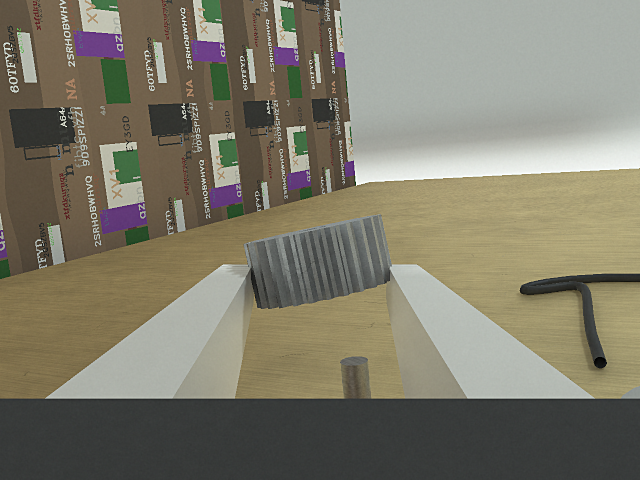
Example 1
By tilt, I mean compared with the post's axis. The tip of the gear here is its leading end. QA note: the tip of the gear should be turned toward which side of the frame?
Left
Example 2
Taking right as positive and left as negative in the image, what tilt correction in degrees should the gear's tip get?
-7°
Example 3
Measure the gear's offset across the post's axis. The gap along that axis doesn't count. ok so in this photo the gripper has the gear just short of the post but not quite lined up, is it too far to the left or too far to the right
too far to the left
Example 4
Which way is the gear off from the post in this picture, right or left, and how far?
Left, 4 mm
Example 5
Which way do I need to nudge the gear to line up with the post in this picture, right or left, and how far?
Right, 4 mm
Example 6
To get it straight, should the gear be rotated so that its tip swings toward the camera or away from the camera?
Away from the camera
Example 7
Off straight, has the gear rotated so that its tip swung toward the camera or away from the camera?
Toward the camera
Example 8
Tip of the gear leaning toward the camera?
Yes
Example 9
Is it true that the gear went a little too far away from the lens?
Yes
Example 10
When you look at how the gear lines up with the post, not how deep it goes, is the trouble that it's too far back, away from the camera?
Yes
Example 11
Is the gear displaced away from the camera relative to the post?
Yes
